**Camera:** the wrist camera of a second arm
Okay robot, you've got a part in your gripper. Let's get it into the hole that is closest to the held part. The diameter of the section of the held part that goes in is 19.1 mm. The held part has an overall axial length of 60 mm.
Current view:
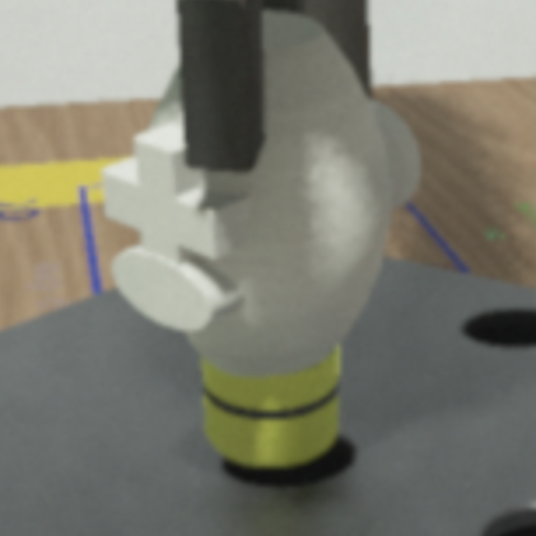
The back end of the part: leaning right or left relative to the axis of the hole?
Right
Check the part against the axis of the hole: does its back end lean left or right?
Right
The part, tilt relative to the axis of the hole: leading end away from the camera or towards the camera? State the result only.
Away
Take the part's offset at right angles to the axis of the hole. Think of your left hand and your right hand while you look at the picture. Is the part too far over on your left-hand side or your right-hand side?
It's too far over on the left-hand side.
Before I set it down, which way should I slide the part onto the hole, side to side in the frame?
Right
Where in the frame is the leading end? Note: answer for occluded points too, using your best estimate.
(272, 431)
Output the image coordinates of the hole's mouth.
(289, 455)
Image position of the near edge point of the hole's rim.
(292, 485)
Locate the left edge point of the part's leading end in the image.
(208, 433)
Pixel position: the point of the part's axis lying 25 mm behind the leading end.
(269, 279)
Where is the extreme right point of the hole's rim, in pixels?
(355, 450)
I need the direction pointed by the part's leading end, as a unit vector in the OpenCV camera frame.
[-0.10, 0.84, 0.53]
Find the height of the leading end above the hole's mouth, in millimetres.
4.0
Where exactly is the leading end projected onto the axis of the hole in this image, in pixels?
(287, 431)
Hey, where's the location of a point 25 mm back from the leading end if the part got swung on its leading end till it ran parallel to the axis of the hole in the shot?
(259, 269)
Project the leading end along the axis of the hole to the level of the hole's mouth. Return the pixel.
(274, 455)
